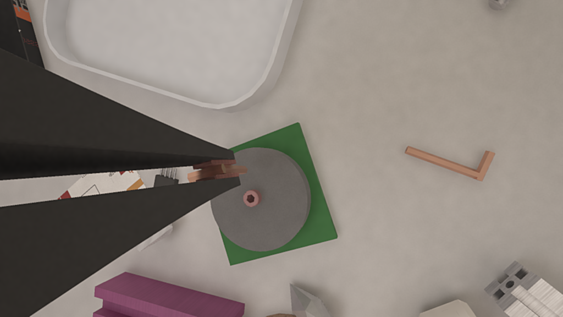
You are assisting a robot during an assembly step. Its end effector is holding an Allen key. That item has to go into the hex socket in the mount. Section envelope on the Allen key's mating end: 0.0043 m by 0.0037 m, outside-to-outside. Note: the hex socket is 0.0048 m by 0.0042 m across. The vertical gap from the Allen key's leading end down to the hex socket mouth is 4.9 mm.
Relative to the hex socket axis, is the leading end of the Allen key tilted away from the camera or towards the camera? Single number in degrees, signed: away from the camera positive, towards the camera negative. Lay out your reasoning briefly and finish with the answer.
If it were straight, the Allen key would be seen about 24° from end-on
It's seen about 16° from end-on
Its rear end leans 24 - 16 = 8° towards the camera, so its leading end points away from the camera
Answer: 8
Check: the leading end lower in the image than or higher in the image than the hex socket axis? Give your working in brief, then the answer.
Leading end at (244, 170), hex socket at (250, 198)
Gap along the axis ≈ 4.9 mm
Pushed straight in, it lands at (247, 169)
Its miss has a component of 29.0 px up in the image
Scale that way ≈ 1.9 px/mm
Offset = 29.0 / 1.9 = 15.3 mm
Answer: Higher
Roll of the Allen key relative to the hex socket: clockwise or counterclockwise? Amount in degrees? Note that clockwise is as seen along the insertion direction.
Hard to tell from this view: probably between 10 degrees clockwise and 21 degrees counterclockwise. I'd look again from closer, or from another side.
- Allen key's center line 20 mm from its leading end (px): (231, 169)
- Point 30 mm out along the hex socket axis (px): (223, 209)
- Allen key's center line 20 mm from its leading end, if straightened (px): (225, 172)
